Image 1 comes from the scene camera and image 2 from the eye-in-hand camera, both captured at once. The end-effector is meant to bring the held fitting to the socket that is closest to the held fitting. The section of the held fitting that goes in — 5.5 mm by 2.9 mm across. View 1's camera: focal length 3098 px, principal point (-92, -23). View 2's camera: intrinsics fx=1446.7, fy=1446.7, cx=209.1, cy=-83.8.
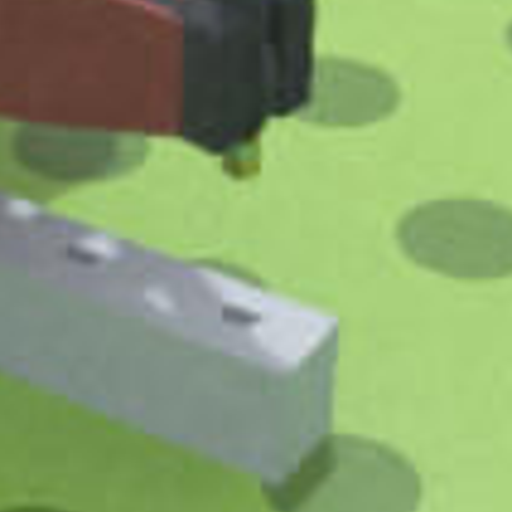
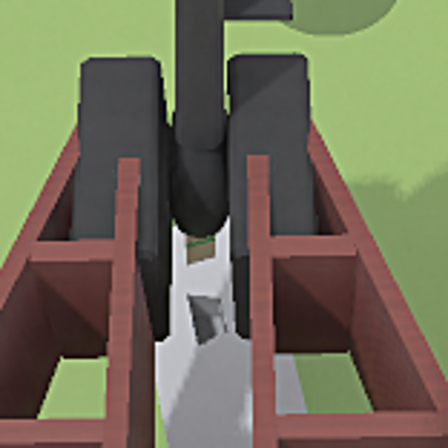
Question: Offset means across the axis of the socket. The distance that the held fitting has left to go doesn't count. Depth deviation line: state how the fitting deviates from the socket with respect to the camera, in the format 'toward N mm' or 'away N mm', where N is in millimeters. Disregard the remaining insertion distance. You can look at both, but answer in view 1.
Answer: away 0.7 mm

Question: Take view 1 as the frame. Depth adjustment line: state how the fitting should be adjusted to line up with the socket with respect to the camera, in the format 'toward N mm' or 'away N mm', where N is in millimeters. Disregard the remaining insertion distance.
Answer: toward 0.7 mm

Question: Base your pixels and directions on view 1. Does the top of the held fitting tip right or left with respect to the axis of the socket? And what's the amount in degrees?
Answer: Hard to tell from this view: probably between 19° left and 10° right. A closer look or another angle would help.

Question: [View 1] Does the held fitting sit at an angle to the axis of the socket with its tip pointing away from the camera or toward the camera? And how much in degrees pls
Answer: Unclear from this view: somewhere between 11° toward and 16° away. A closer look or another angle would help.

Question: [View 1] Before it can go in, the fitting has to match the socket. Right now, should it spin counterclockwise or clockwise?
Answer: counterclockwise

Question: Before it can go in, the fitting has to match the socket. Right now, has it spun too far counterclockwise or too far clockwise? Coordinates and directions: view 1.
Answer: clockwise
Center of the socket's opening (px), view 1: (240, 316)
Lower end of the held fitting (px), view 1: (237, 172)
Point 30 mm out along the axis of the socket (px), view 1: (250, 135)
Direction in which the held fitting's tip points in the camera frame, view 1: [0.03, 0.85, 0.53]
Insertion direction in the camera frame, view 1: [0.01, 0.87, 0.50]
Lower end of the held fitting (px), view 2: (200, 241)
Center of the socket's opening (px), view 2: (207, 316)
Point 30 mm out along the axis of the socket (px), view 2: (193, 197)
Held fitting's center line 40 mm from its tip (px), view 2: (199, 19)
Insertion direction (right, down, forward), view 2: [0.04, 0.61, 0.79]
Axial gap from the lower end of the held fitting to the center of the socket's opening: 23.3 mm
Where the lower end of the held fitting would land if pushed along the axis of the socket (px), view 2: (210, 330)
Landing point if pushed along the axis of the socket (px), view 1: (230, 312)
